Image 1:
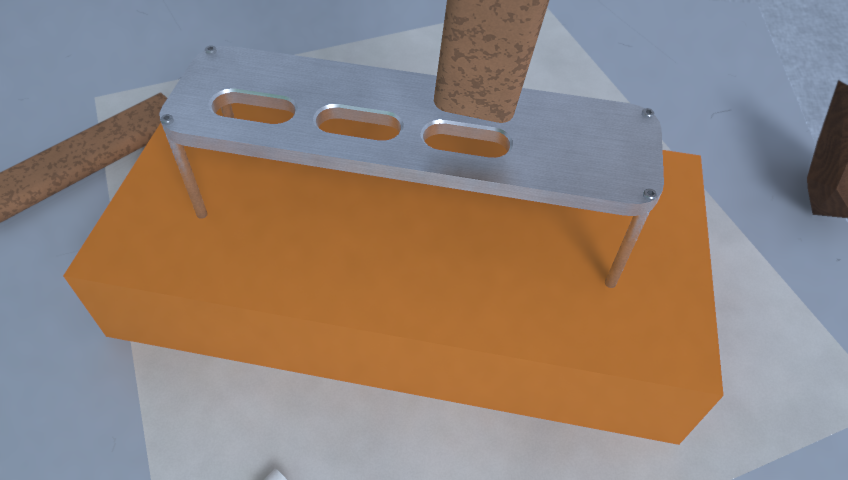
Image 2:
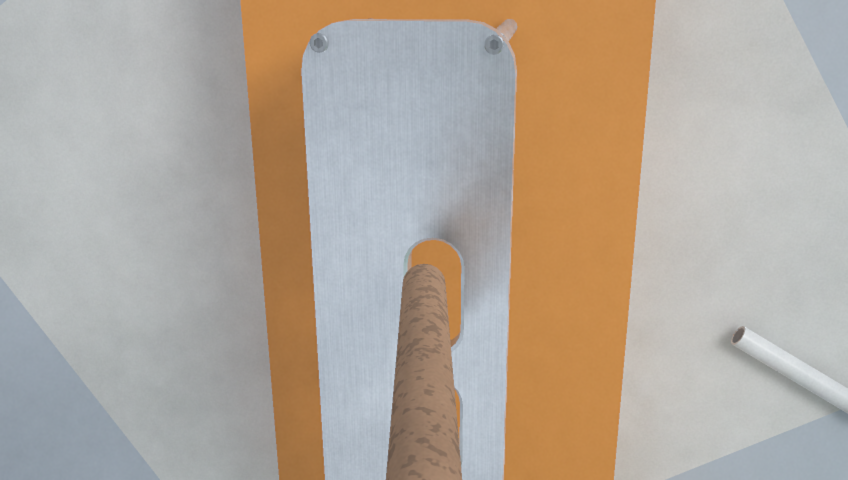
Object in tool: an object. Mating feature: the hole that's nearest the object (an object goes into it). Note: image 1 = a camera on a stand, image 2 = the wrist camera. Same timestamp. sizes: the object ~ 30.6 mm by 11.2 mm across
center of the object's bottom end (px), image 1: (474, 105)
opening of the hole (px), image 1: (466, 138)
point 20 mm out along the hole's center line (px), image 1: (470, 98)
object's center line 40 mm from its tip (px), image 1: (491, 25)
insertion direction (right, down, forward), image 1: [-0.03, 0.61, 0.79]
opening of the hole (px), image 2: (433, 298)
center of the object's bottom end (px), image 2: (424, 319)
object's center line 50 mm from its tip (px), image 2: (424, 406)
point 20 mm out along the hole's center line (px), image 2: (421, 329)
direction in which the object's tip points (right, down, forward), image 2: [0.00, -0.26, 0.97]
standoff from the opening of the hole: 17.0 mm
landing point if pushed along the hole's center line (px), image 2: (433, 293)
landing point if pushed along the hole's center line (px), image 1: (470, 138)
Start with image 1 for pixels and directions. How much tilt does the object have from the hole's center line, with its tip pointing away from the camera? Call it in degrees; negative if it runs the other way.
10
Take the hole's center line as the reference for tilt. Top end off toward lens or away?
toward
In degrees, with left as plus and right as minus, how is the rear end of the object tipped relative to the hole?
-4°
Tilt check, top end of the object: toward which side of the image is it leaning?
Right
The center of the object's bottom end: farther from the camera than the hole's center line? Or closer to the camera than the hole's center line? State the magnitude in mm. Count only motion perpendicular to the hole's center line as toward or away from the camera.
closer, 0.1 mm
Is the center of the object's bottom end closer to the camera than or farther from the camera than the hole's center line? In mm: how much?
closer, 0.1 mm
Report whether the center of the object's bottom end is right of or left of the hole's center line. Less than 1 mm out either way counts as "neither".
right
